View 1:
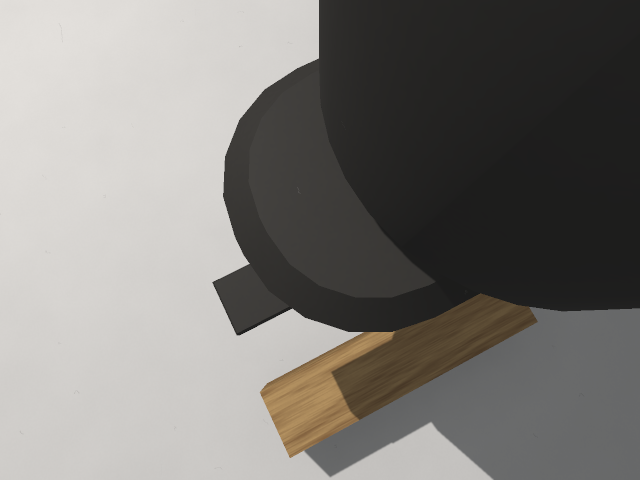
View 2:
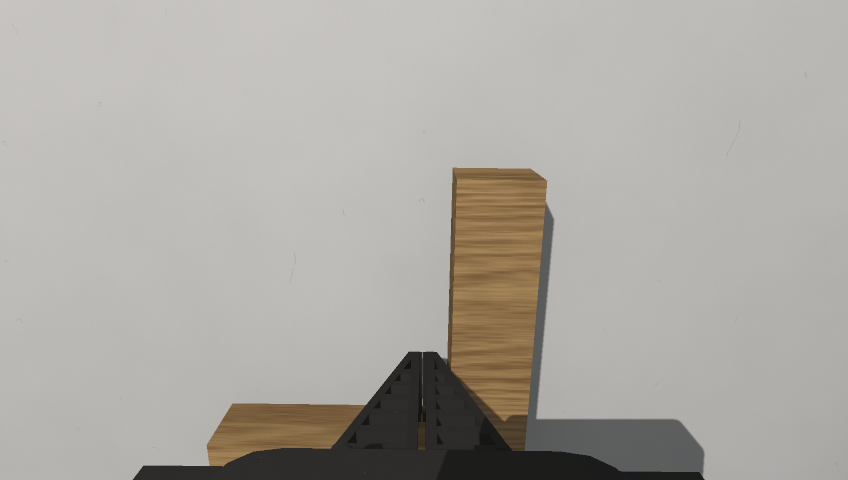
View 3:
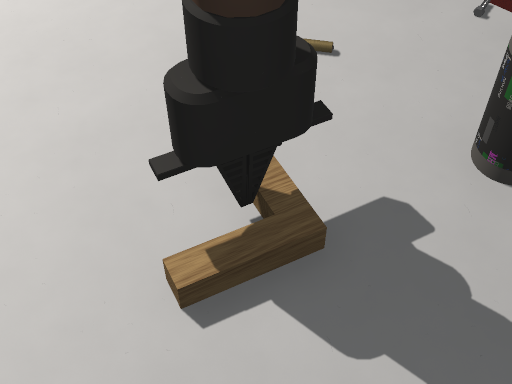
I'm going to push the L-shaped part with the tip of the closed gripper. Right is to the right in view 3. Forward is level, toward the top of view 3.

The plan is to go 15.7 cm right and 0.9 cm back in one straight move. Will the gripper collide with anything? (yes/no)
yes
